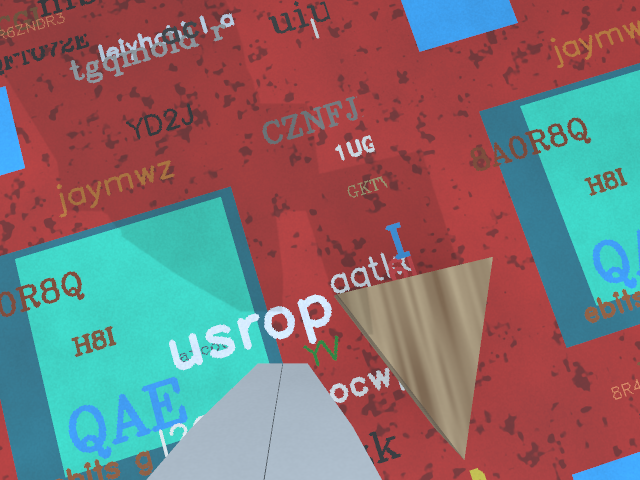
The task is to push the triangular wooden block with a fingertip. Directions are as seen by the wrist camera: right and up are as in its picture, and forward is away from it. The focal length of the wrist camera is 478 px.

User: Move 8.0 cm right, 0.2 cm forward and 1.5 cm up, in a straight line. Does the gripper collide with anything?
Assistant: Yes

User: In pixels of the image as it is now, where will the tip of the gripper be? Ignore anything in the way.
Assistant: [554, 330]

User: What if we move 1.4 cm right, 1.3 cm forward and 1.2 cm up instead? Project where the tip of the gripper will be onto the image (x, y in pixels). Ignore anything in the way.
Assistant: [332, 335]

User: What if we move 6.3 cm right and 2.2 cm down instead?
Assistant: [499, 461]
